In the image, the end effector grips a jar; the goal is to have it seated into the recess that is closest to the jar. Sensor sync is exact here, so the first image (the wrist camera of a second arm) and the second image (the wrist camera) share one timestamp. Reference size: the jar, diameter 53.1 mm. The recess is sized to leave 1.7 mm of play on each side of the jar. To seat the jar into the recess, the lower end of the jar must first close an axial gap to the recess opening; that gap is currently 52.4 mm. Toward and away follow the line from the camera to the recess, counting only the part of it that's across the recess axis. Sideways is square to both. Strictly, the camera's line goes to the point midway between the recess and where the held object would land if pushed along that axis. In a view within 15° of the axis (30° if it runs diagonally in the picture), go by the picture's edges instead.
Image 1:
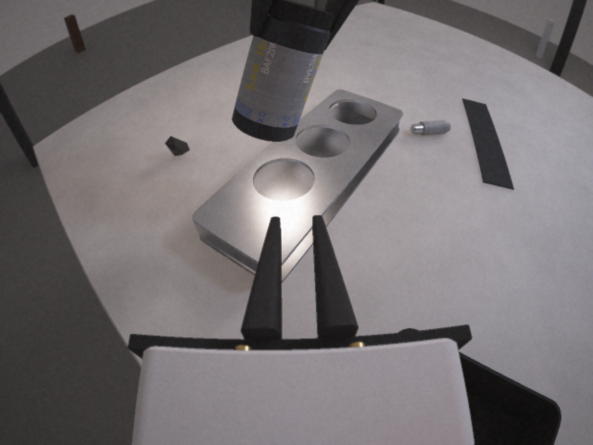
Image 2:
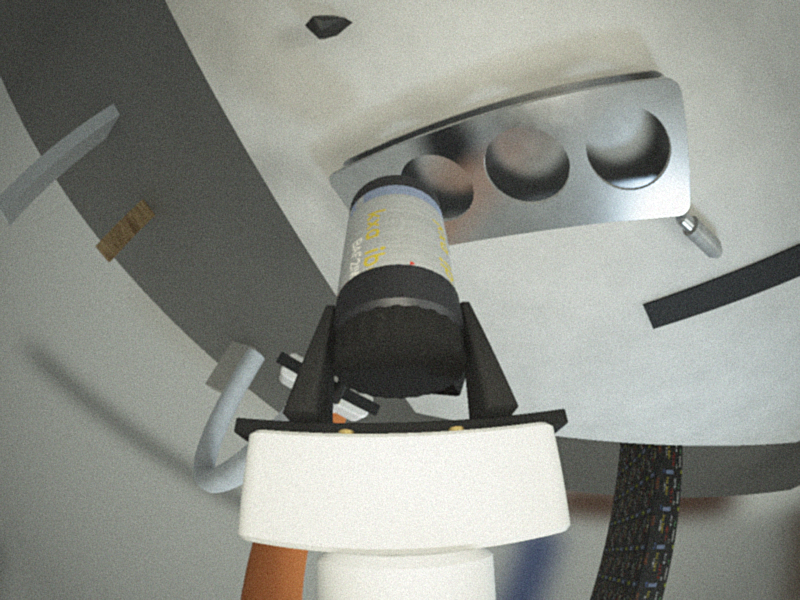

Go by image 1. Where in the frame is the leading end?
x=263, y=126

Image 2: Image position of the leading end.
x=395, y=213

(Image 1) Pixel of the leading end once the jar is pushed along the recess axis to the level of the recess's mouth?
x=267, y=173

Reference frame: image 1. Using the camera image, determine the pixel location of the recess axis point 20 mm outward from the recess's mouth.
x=282, y=161

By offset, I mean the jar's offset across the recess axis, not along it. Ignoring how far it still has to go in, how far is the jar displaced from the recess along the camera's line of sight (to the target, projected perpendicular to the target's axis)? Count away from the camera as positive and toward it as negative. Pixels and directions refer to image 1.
+8.1 mm

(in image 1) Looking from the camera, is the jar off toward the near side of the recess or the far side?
Far side

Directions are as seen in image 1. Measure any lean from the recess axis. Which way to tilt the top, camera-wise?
Toward the camera.

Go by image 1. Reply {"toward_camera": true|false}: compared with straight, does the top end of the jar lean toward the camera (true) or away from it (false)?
{"toward_camera": false}

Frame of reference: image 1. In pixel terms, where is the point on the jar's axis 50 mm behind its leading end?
x=280, y=70

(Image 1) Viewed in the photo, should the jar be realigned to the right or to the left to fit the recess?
Right

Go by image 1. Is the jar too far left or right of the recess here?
left

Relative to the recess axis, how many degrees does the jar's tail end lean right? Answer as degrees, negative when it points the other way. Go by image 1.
20

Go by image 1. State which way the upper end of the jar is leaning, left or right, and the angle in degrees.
Right, 20 degrees

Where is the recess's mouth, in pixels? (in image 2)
x=435, y=190

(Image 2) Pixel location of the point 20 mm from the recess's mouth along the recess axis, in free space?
x=427, y=204

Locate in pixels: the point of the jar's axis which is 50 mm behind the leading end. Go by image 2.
x=396, y=272

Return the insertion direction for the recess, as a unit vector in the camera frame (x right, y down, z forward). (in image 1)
[0.02, 0.62, 0.78]

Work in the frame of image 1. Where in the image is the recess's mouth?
x=283, y=178

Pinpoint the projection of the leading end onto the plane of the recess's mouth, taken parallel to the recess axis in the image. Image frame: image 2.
x=421, y=172
